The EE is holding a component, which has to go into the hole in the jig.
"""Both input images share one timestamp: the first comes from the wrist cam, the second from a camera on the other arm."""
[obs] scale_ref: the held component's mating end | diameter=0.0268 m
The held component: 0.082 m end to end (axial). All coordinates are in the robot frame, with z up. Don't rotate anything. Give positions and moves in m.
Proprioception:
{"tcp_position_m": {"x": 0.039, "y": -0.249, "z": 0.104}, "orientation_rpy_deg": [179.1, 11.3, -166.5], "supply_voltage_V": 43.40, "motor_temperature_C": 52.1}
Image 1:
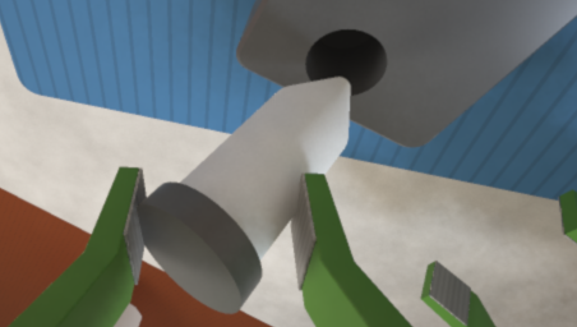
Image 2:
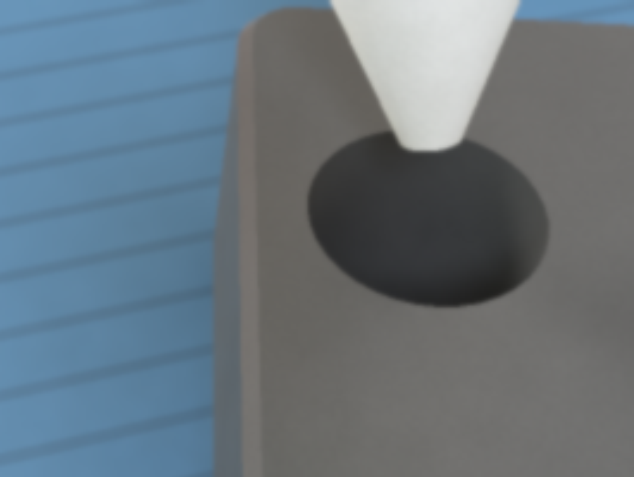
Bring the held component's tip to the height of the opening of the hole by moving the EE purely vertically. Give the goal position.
{"x": 0.039, "y": -0.249, "z": 0.093}
